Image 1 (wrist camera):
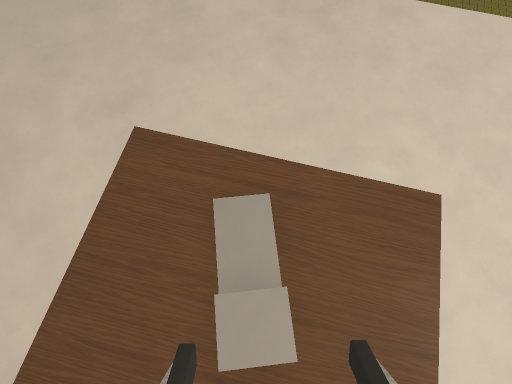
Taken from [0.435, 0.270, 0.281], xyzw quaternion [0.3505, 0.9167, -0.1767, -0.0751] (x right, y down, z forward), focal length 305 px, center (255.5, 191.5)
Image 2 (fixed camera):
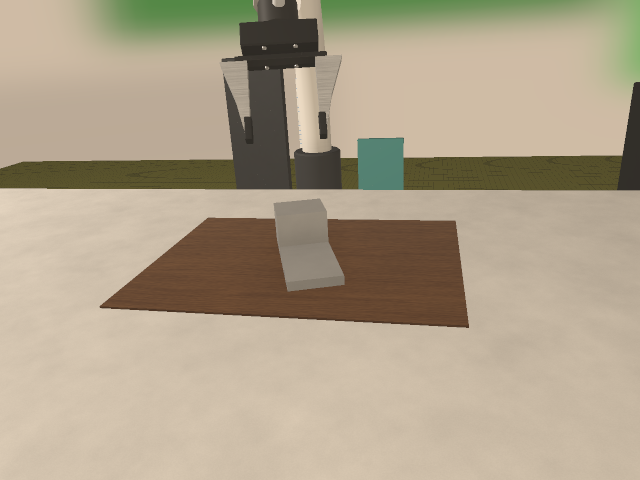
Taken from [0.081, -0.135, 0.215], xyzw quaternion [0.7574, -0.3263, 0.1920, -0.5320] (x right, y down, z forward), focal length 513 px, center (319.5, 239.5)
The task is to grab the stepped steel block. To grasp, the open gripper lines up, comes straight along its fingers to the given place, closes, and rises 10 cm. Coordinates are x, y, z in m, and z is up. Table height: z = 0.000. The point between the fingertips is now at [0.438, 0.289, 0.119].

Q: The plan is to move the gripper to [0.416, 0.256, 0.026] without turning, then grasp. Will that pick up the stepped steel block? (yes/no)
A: yes

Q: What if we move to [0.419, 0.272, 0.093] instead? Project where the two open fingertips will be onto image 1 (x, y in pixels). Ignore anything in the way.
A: [212, 300] and [335, 297]

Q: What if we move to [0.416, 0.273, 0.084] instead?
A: [219, 298] and [337, 296]
